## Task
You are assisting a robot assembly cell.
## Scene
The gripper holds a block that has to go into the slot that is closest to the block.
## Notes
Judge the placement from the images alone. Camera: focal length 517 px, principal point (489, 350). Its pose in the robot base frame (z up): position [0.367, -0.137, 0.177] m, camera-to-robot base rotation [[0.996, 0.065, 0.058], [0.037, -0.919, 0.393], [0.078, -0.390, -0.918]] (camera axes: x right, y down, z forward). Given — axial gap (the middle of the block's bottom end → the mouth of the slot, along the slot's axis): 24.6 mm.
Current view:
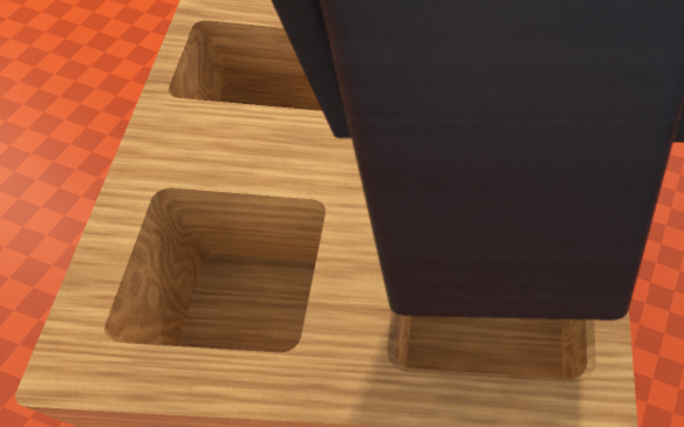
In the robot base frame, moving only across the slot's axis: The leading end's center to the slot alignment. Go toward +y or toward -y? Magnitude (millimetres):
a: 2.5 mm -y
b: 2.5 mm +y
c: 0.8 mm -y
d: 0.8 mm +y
b
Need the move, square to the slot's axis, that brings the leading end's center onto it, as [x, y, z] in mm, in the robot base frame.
[-1.6, 2.5, 0.0]
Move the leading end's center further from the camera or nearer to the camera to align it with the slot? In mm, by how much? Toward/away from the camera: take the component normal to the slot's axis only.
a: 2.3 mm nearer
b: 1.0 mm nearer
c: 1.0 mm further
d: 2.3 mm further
d
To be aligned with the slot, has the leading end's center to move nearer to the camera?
no
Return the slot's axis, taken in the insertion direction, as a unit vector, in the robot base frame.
[0.00, 0.00, -1.00]
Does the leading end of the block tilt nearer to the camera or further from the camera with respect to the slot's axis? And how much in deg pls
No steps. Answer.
16.8 degrees nearer
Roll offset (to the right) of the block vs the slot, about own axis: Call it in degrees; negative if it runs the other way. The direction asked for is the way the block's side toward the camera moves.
-1.0
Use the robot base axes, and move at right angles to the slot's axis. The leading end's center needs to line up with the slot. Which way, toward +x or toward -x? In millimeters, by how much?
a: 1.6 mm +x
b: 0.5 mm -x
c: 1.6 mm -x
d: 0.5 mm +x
c
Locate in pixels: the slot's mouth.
(495, 285)
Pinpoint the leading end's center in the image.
(509, 244)
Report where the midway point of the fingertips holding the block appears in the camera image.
(511, 112)
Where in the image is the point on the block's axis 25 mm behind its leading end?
(511, 150)
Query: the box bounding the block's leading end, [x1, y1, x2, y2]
[390, 186, 626, 320]
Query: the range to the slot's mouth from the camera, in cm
15.4 cm
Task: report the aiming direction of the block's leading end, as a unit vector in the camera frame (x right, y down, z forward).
[0.02, 0.65, 0.76]
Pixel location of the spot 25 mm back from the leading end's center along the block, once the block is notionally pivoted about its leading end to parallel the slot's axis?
(523, 174)
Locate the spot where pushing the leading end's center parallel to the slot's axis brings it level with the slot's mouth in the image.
(500, 292)
